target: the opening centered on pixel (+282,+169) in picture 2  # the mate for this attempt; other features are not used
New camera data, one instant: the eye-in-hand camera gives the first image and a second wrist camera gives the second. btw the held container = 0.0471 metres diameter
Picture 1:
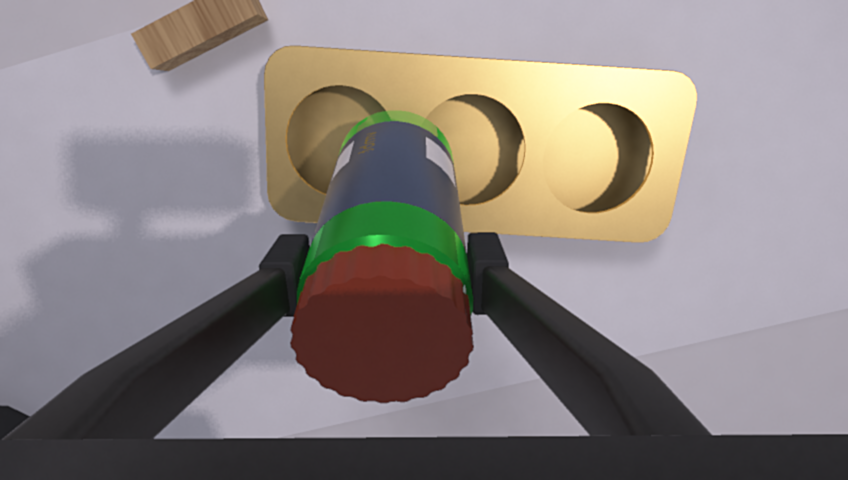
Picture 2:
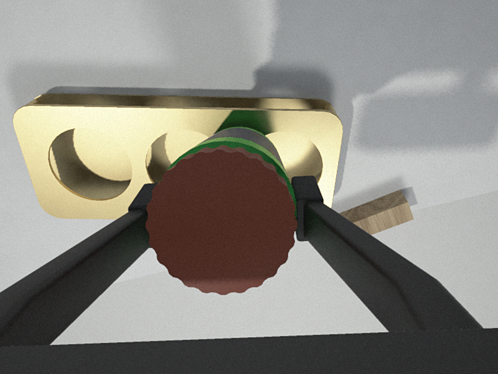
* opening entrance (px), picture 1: (341, 143)
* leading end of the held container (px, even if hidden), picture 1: (396, 163)
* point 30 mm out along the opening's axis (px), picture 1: (328, 149)
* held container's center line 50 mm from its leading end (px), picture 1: (391, 230)
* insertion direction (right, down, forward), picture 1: [0.00, -0.28, 0.96]
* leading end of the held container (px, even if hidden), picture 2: (239, 169)
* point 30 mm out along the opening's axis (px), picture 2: (286, 196)
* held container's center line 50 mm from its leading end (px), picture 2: (233, 188)
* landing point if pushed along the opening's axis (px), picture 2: (239, 160)
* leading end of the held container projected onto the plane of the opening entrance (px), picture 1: (397, 160)
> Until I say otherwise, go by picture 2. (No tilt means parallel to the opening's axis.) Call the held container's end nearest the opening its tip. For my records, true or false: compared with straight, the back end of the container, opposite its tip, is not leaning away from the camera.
True
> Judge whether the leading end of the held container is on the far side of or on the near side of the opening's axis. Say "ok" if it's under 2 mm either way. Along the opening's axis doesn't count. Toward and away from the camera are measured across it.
near side
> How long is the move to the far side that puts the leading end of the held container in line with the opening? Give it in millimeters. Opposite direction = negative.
+7.6
